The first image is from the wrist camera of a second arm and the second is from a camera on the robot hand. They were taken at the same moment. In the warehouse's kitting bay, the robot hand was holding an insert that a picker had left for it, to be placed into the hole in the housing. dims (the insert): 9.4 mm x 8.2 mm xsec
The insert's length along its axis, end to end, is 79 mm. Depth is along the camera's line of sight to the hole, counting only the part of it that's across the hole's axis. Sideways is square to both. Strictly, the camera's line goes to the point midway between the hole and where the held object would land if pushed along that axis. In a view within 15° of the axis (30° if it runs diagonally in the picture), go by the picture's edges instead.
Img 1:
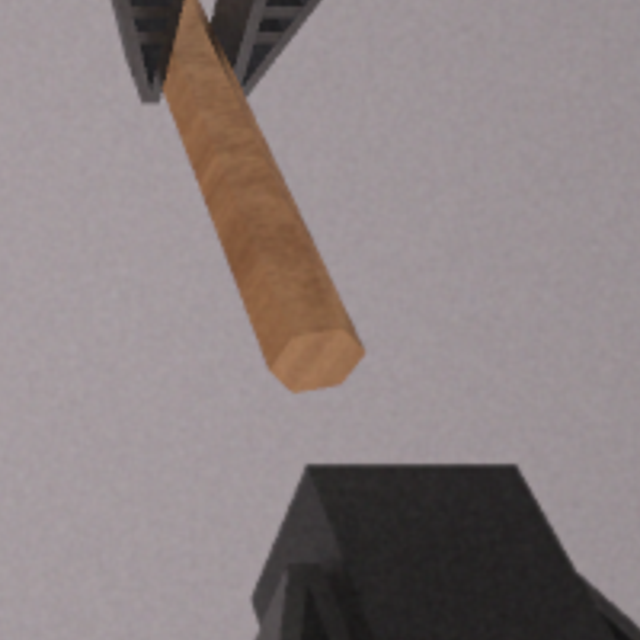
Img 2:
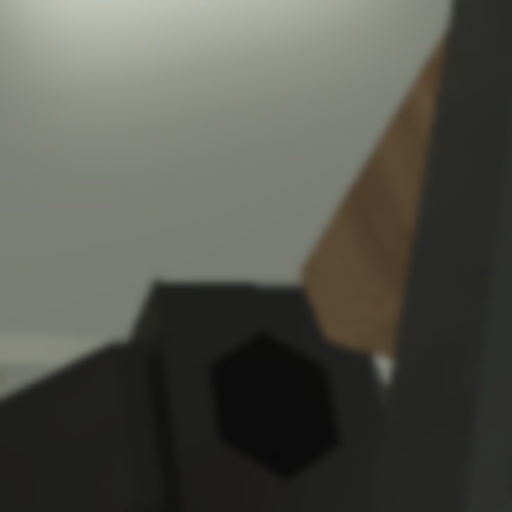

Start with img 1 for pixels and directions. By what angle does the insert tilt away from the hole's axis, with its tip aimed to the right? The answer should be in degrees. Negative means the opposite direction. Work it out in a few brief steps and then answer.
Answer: Tip at (317,361)
50 mm back along its center line: (204,96)
If it were straight, that would be at (202,98)
The difference has a component of 2.9 px to the right
At about 8.11 px/mm, that's 2.9 / 8.11 = 0.4 mm
Its back end leans asin(0.4 / 50) = 0° that way
Answer: 0

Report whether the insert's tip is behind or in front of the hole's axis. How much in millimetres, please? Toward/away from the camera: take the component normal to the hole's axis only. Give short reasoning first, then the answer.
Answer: Img 1: tip at (317,361), hole at (375,535)
Img 2: tip at (364,292), hole at (274,403)
Let g be the gap along the axis, d the offset away from img 1's camera, and s the offset to the right in img 1
s ≈ 1.4 mm
In img 1 it looks 17.6 mm out along the axis: 0.83 g - 0.55 d = 17.6
In img 2 it looks 10.0 mm out along the axis: 0.38 g + 0.91 d + 0.16 s = 10.0
Solving: g = 22.2 mm, d = 1.5 mm
Answer: 1.5 mm behind

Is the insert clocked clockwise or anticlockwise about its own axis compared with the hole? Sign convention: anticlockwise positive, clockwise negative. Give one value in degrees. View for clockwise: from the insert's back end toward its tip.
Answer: 14

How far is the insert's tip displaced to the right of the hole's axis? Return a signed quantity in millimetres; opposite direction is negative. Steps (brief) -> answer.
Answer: Tip at (317,361), hole at (375,535)
Gap along the axis ≈ 22.1 mm
Pushed straight in, it lands at (395,539)
Its miss has a component of 16.8 px to the right
Scale that way ≈ 12.44 px/mm
Offset = 16.8 / 12.44 = 1.4 mm
Answer: 1.4
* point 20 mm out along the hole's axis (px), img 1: (306,372)
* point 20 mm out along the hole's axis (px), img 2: (332,311)
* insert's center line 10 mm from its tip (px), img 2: (401,238)
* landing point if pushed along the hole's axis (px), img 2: (296,395)
